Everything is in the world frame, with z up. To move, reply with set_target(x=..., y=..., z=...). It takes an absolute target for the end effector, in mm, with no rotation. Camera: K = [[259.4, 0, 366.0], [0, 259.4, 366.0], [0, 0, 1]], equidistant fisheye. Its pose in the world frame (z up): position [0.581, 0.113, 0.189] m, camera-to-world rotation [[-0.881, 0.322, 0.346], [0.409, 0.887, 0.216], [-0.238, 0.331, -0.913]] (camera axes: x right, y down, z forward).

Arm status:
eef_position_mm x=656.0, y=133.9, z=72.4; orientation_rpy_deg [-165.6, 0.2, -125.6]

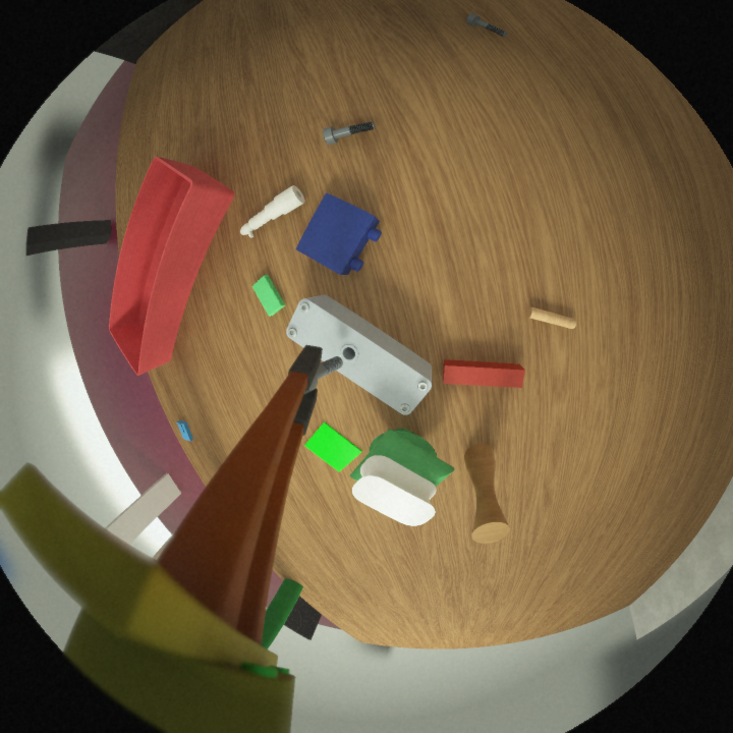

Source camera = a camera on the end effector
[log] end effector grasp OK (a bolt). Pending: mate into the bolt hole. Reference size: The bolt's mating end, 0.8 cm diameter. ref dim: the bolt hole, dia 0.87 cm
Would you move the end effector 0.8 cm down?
set_target(x=656.0, y=133.9, z=64.4)
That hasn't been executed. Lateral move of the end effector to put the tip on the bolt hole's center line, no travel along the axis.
set_target(x=651.9, y=133.3, z=72.4)
